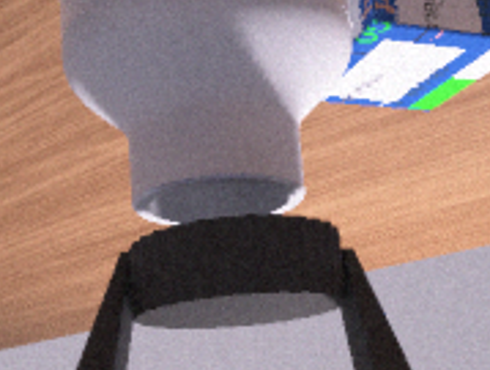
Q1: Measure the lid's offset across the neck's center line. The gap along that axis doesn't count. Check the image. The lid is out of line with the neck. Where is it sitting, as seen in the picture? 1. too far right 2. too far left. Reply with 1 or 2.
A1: 1
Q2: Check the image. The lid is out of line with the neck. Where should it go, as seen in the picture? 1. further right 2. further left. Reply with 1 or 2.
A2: 2
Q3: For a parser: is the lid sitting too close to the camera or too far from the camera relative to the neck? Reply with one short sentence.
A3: It is too close to the camera.
